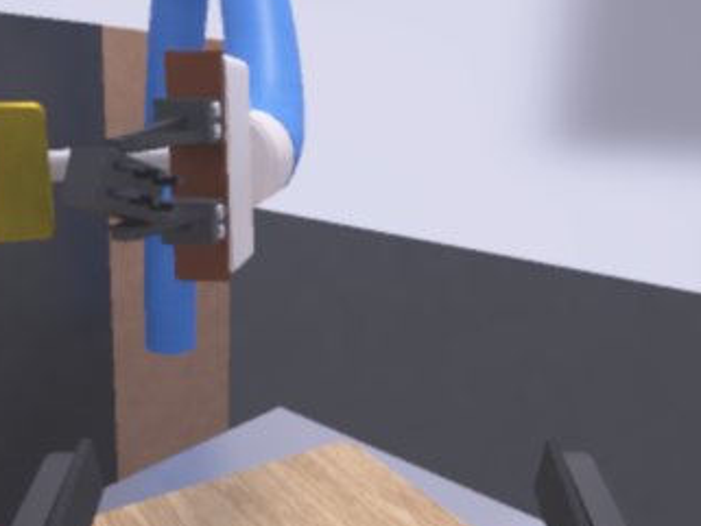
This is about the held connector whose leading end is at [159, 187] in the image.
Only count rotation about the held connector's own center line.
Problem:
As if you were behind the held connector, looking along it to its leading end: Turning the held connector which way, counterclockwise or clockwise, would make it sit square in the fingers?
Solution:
Clockwise
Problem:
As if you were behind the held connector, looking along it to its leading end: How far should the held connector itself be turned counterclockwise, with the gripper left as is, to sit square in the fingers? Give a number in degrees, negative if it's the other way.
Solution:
-20
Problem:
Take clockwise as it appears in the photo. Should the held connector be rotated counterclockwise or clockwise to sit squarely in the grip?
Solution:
Counterclockwise
